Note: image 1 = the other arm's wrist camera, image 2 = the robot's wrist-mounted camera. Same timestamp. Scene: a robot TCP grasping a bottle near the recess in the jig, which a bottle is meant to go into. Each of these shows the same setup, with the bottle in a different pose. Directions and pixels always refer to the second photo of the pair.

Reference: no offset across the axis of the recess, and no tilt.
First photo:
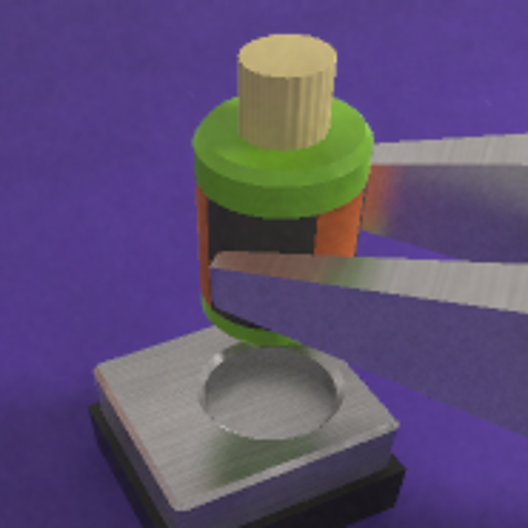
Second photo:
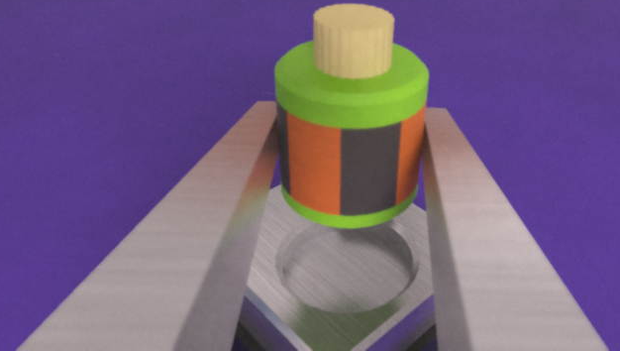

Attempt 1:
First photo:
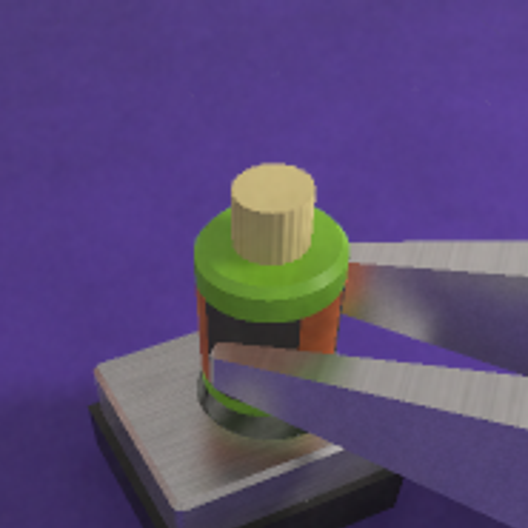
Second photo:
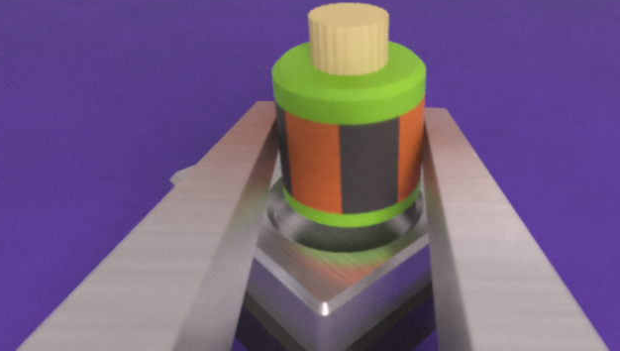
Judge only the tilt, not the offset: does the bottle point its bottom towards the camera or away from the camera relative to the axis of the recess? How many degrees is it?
0 degrees
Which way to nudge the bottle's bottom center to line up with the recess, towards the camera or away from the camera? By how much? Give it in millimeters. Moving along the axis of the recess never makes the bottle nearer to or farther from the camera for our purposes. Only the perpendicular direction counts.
1.6 mm towards
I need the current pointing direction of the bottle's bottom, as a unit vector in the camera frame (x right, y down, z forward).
[-0.03, 0.88, 0.47]

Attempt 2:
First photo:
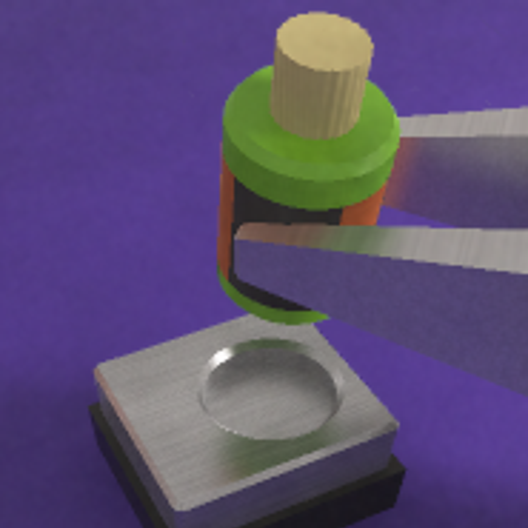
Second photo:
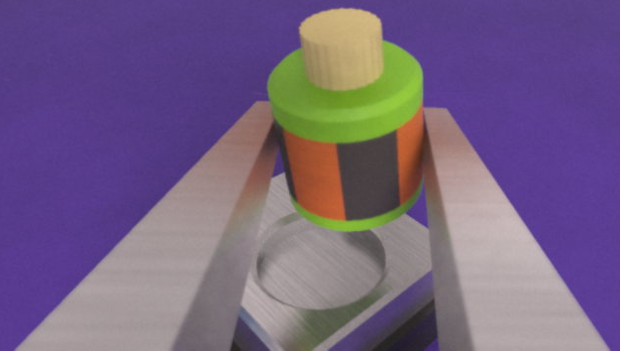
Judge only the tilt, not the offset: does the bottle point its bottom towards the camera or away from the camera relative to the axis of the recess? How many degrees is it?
6 degrees away
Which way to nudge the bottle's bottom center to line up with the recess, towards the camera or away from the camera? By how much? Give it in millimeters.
1.3 mm away
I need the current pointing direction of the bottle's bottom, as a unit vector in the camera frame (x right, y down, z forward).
[0.02, 0.81, 0.58]
